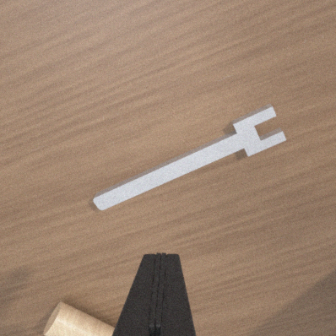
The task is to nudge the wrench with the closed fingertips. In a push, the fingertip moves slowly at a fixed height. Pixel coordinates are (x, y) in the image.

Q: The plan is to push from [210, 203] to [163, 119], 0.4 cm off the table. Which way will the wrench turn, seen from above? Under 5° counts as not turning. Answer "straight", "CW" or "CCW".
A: CW
